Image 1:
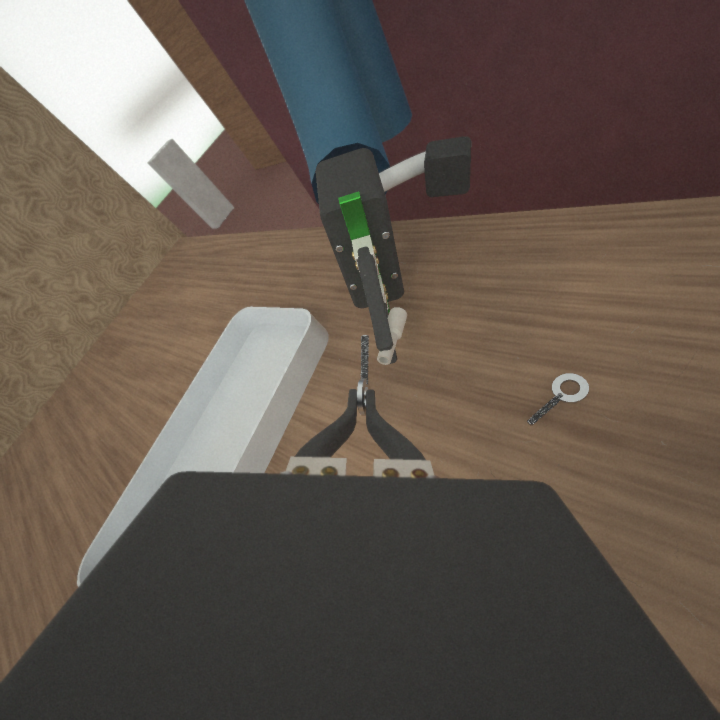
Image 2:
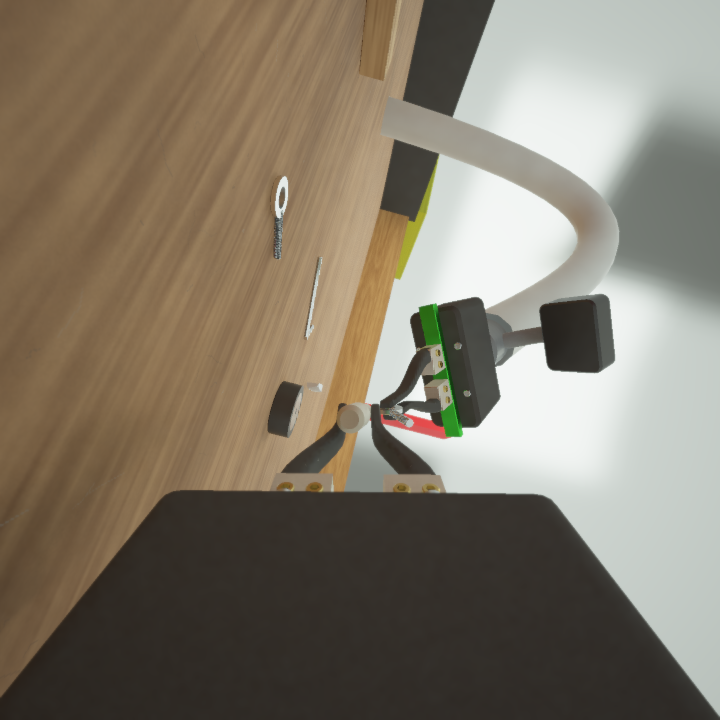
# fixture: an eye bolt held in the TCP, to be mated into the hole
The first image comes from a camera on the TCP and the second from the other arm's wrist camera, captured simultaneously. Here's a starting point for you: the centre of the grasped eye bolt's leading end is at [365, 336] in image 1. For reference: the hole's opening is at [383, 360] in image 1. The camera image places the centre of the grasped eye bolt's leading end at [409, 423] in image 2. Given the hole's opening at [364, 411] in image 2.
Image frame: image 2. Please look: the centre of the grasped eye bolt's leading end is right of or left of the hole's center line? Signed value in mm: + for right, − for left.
21

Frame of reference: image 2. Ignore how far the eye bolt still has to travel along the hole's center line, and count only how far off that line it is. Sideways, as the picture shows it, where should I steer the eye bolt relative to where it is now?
Further left

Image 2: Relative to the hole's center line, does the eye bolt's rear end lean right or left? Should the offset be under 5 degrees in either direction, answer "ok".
Left

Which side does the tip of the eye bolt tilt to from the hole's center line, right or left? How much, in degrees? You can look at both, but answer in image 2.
Right, 26 degrees

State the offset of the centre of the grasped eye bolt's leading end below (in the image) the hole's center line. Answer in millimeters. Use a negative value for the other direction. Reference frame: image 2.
5

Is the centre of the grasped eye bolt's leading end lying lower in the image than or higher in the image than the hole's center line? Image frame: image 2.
Lower

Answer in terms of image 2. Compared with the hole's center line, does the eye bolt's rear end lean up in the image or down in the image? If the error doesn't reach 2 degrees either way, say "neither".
Up
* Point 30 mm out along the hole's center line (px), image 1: [368, 408]
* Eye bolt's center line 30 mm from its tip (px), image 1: [364, 398]
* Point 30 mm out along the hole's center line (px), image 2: [372, 407]
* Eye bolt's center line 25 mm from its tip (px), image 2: [389, 410]
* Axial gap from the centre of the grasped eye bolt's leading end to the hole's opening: 3 mm
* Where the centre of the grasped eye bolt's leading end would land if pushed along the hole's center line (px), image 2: [409, 424]
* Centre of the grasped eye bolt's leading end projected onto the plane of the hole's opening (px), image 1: [367, 331]

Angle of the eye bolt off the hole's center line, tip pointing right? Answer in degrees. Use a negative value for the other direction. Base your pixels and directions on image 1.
-18

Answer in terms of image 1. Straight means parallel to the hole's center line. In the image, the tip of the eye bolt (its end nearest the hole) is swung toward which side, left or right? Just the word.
left
